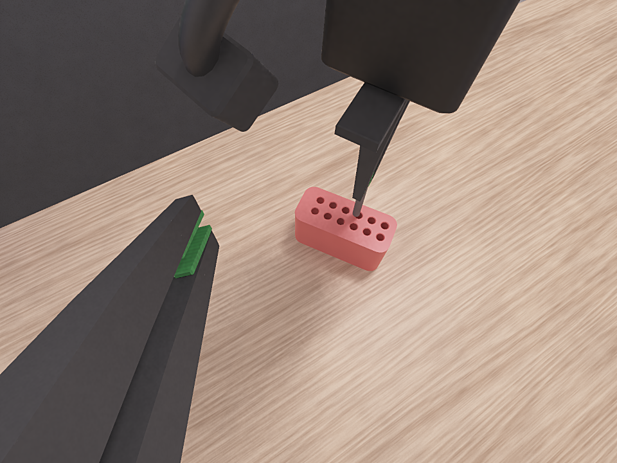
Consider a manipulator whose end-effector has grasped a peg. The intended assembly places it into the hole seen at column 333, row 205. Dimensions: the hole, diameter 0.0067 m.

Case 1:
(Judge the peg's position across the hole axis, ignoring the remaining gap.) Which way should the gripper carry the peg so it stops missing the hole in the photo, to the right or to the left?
It should carry it to the left.
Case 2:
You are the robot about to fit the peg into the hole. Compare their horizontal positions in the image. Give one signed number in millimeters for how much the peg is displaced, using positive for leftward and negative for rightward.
-21.0 mm
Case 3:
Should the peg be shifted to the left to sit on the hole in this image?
Yes
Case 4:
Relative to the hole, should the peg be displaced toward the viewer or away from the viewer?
Away from the viewer
